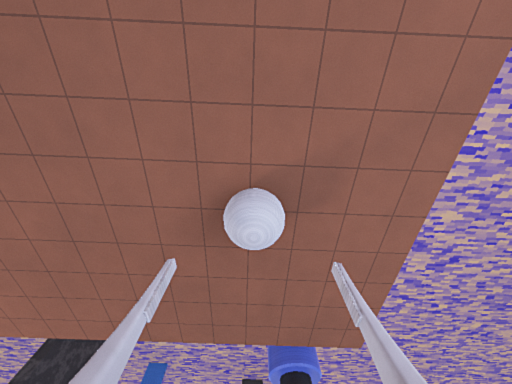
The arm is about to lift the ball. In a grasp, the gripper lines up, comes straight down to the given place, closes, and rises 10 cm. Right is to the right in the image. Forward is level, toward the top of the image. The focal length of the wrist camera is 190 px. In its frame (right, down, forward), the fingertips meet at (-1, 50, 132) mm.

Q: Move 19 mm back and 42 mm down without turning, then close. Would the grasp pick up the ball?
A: No

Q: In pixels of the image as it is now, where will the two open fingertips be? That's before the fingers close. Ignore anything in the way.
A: (197, 243) and (313, 245)
